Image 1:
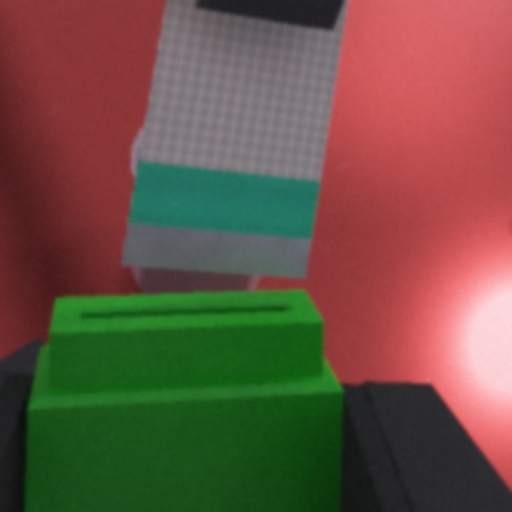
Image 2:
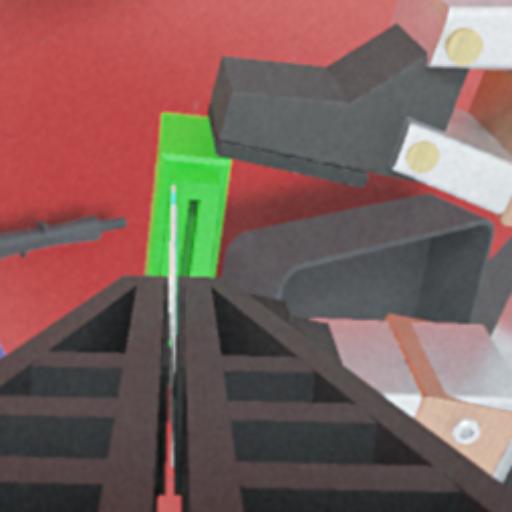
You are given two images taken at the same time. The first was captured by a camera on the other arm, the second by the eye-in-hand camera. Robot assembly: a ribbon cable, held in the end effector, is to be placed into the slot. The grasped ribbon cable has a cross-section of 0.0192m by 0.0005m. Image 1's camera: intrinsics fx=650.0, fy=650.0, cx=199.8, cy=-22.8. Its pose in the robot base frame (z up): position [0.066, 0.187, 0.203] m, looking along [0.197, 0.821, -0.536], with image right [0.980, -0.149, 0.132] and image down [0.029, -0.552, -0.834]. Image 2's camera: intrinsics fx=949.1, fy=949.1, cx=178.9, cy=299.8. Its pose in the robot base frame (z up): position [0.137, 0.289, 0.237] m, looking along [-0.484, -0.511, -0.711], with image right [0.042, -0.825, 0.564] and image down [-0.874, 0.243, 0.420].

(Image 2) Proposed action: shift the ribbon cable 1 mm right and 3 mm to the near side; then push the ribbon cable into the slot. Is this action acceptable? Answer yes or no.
No. That move goes the wrong way. Tilt the ribbon cable's tail end 9 degrees to the far side, pivoting on its leading end. Turn it 7 degrees clockwise, as seen from its tail end. Move the ribbon cable 1 mm right and 3 mm to the far side. Then push it straight in.
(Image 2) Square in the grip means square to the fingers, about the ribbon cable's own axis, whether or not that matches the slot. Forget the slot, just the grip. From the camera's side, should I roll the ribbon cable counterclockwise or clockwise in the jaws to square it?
clockwise
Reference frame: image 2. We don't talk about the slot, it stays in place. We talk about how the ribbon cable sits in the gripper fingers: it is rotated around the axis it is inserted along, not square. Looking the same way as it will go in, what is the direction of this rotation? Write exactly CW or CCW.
CCW
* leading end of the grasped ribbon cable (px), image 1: (215, 271)
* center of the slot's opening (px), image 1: (186, 309)
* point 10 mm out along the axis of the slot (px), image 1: (189, 205)
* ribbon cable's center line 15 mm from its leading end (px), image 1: (240, 121)
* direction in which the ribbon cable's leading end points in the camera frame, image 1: [-0.17, 0.98, -0.06]
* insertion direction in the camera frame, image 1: [-0.03, 1.00, -0.01]
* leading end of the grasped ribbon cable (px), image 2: (174, 255)
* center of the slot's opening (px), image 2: (185, 268)
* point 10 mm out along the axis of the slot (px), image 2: (187, 303)
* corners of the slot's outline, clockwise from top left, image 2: (189, 200), (199, 201), (182, 330), (172, 330)
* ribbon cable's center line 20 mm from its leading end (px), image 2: (173, 309)
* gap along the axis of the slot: 3 mm
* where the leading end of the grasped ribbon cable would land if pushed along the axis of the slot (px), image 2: (174, 246)
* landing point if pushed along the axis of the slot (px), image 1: (215, 298)
